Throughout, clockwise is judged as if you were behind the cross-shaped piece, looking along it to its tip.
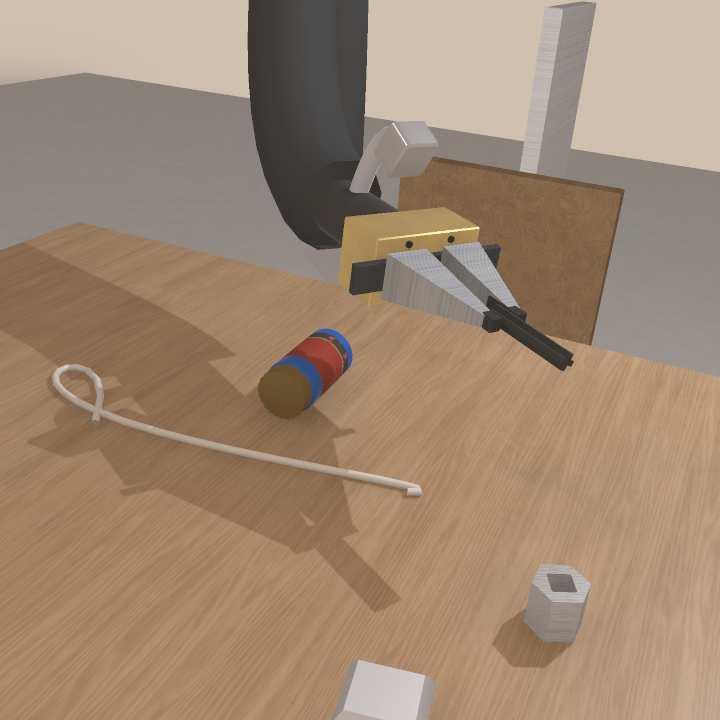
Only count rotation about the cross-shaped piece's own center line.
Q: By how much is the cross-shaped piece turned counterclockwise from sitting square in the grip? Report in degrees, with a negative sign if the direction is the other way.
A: +24
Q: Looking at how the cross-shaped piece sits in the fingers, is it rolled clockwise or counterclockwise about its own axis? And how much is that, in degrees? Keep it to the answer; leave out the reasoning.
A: 24° counterclockwise
